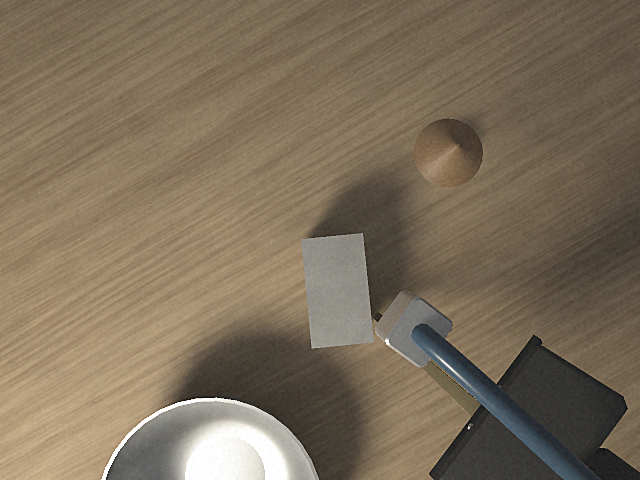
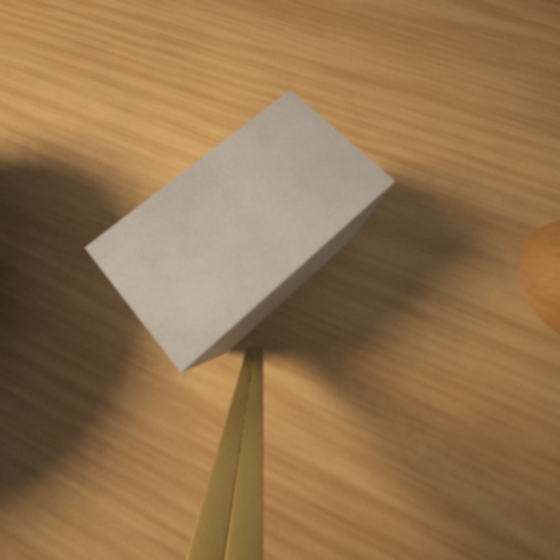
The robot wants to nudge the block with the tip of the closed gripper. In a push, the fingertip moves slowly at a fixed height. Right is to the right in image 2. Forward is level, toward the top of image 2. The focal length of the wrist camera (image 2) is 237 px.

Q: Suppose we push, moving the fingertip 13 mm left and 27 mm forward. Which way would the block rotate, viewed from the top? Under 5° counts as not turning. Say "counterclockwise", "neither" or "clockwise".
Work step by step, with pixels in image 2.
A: The push goes from (255, 350) to (229, 293).
In image 2, it goes mostly up.
The center of mass is at (252, 241). Projected to the push's height, it's at (255, 249).
The push's line passes left of the center of mass.
Pushing up, left of the center of mass, turns it clockwise.
Answer: clockwise

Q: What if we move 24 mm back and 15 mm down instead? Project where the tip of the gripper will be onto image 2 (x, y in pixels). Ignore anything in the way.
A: (258, 396)
